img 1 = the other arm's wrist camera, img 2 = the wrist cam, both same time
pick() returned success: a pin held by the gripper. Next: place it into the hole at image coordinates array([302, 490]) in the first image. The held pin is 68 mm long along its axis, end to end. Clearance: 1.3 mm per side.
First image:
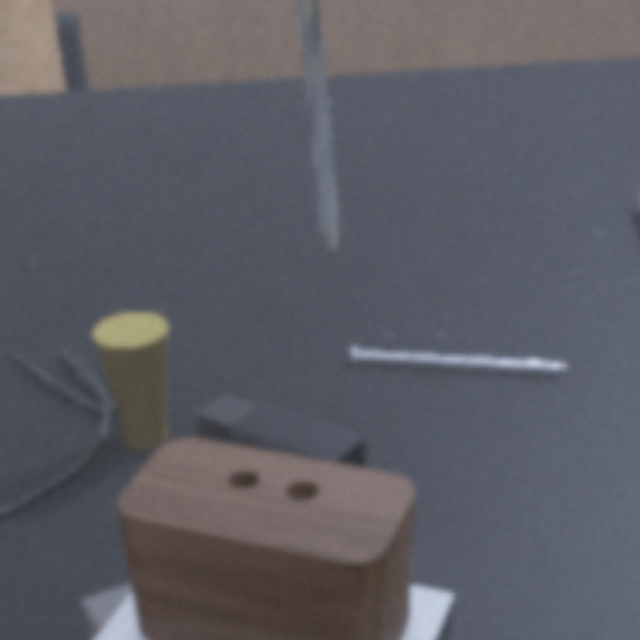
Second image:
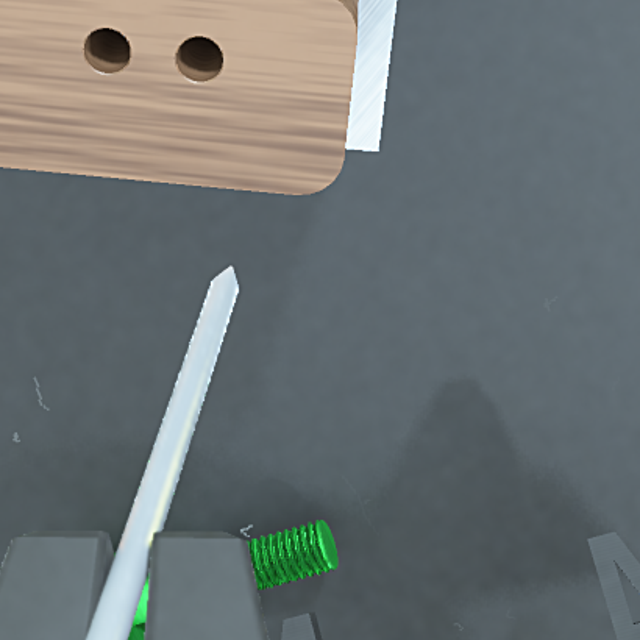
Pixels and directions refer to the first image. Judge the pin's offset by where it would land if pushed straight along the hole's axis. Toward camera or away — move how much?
6 mm away from the camera.
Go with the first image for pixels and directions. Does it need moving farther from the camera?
Yes.
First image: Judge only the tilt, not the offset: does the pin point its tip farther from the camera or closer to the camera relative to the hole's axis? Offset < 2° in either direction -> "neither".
neither
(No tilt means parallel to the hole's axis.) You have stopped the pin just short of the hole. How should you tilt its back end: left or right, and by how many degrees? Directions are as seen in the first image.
Right, 4°
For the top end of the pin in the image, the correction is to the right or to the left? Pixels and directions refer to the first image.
right
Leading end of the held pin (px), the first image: (332, 253)
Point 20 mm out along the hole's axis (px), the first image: (297, 376)
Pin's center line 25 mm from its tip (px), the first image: (312, 47)
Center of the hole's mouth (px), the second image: (199, 60)
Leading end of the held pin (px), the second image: (231, 268)
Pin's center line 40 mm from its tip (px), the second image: (136, 551)
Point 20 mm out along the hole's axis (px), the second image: (179, 131)
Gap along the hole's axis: 41 mm
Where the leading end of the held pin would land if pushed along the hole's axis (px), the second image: (260, 96)
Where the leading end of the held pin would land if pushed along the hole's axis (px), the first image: (336, 510)
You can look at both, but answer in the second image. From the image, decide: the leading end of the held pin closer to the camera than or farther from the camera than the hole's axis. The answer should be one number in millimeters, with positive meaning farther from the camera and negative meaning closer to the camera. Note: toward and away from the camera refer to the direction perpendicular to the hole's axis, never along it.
2
